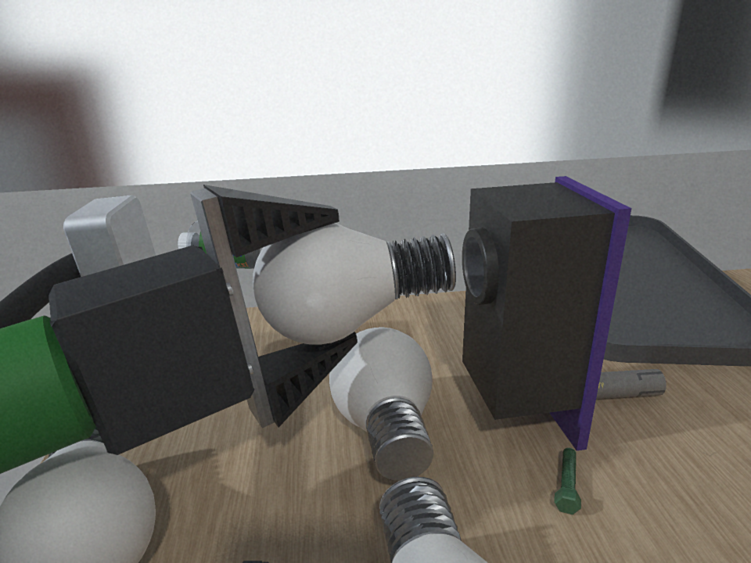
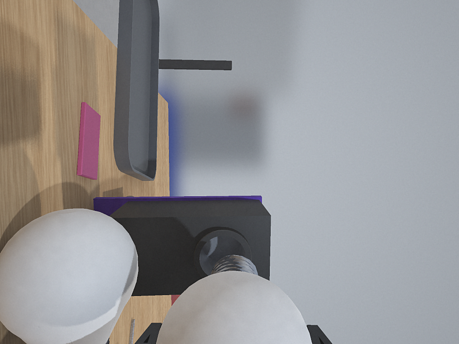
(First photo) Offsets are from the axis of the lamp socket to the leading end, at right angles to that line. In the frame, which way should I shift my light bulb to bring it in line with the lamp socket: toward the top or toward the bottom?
bottom

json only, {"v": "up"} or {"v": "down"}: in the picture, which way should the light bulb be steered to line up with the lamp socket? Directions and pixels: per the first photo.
{"v": "down"}

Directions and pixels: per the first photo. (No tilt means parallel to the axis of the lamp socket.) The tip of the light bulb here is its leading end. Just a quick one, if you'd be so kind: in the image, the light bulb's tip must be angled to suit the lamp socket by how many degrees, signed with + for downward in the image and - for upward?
+3°

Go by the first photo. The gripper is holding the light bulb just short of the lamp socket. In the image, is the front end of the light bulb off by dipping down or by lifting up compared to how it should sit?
up

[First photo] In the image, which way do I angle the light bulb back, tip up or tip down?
Tip down

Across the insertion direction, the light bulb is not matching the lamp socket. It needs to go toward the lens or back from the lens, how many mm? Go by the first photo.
Back from the lens, 6.7 mm.

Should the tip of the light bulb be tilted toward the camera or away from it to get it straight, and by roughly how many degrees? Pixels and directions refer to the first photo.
Away from the camera, 4°

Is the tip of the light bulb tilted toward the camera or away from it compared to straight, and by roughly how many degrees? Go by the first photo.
Toward the camera, 4°
